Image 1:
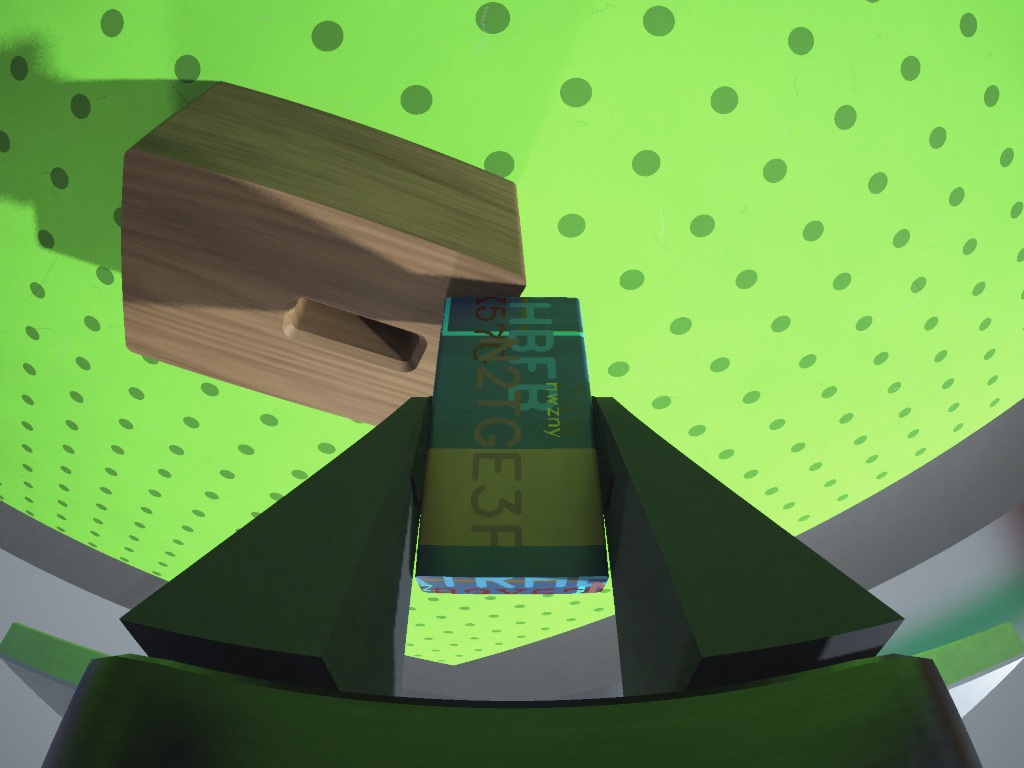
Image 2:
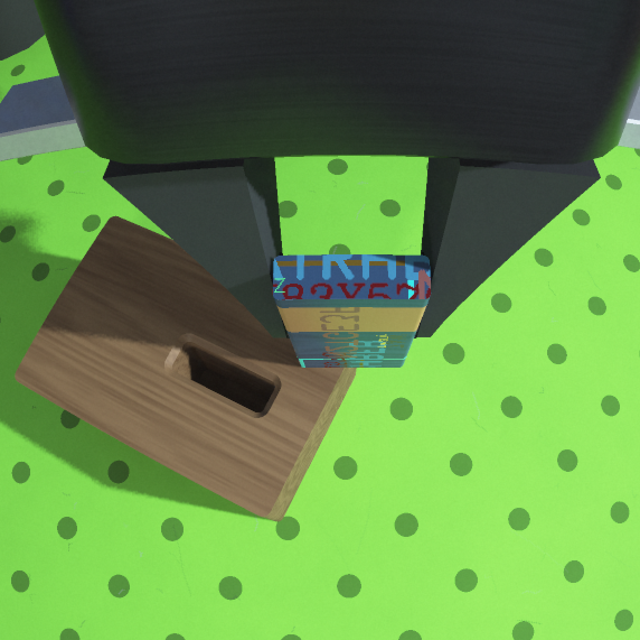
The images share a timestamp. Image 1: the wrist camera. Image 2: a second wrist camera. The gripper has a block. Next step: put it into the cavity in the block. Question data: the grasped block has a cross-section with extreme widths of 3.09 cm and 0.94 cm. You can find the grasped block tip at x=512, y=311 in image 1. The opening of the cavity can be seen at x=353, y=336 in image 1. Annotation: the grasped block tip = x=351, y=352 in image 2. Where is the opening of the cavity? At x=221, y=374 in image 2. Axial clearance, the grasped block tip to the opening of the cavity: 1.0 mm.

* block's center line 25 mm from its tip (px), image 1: x=512, y=397
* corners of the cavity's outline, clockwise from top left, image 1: x=296, y=301, x=421, y=340, x=407, y=368, x=288, y=332
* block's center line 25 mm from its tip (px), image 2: x=351, y=329
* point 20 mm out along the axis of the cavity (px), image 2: x=208, y=354
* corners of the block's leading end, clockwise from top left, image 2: x=300, y=337, x=403, y=337, x=403, y=367, x=299, y=367
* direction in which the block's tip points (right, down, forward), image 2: [-0.01, 0.11, 0.99]
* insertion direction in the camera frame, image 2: [-0.04, 0.18, 0.98]
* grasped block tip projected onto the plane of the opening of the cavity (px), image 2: x=351, y=353
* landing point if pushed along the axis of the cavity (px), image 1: x=511, y=309

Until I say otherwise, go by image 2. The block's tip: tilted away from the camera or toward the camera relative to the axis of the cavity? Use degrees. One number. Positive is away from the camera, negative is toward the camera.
4

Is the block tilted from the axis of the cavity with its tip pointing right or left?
right

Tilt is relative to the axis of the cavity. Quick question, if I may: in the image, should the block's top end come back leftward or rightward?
It should come back 3° rightward.

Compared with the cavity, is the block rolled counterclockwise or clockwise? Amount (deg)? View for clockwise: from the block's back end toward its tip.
26° counterclockwise

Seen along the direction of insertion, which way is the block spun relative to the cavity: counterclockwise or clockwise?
It's spun counterclockwise.

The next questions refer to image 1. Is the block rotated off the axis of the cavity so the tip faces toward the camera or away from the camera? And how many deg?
5° toward

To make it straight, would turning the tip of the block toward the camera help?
No
